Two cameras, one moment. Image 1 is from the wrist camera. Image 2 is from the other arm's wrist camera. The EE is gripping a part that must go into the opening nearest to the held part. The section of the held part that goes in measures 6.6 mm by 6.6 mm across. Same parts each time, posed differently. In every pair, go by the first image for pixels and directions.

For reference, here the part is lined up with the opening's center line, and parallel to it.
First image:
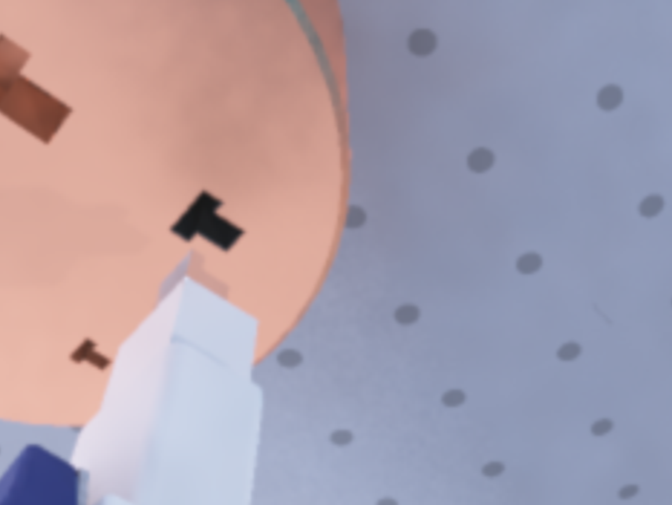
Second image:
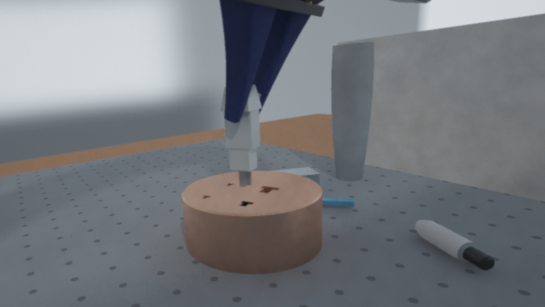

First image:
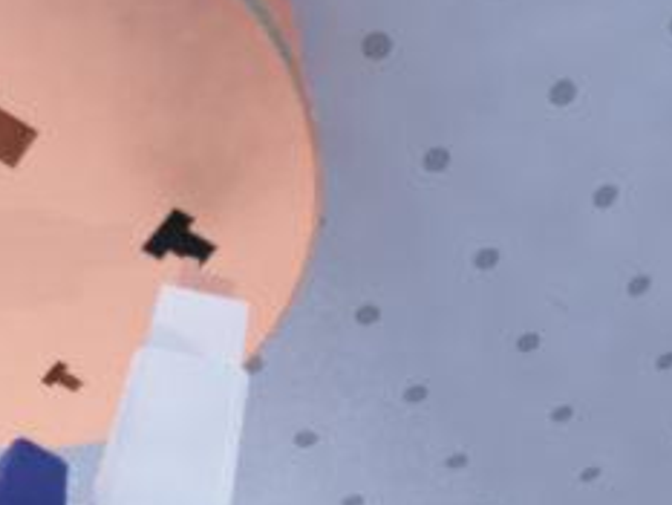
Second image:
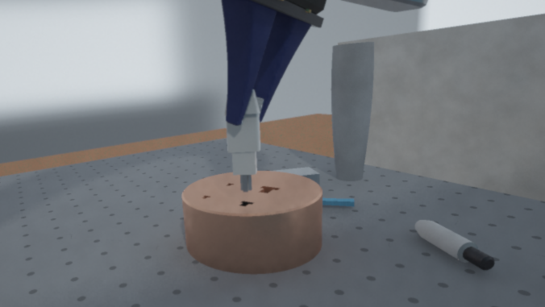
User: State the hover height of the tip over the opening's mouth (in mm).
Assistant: 9.2 mm
